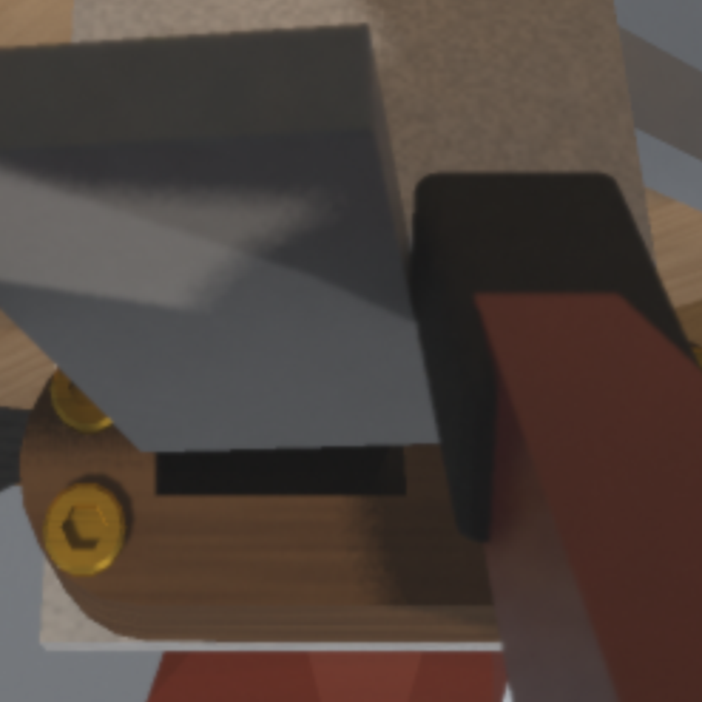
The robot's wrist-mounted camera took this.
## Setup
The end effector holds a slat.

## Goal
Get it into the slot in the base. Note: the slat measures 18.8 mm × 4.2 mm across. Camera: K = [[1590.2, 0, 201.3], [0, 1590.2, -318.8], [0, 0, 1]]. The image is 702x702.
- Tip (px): (288, 412)
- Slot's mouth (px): (279, 458)
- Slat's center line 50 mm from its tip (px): (137, 138)
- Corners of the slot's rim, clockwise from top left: (155, 421), (402, 421), (407, 495), (154, 495)
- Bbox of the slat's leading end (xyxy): [143, 372, 439, 453]
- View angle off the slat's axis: 13°
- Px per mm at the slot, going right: 12.5
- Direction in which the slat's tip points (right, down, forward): [0.16, 0.58, 0.80]
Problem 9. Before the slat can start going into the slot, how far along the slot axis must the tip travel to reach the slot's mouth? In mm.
Hard to tell when looking along the axis: about 21 to 36 mm. A side view would help.
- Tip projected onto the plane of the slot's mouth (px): (272, 494)
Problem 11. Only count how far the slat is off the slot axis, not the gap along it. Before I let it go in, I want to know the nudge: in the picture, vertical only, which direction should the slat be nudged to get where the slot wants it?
Up
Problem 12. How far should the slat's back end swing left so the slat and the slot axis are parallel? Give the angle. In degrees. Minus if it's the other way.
-9
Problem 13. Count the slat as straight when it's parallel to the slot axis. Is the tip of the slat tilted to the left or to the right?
The tip is tilted to the right.
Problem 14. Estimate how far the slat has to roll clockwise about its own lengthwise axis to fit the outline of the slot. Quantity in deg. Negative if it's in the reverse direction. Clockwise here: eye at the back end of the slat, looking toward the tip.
0
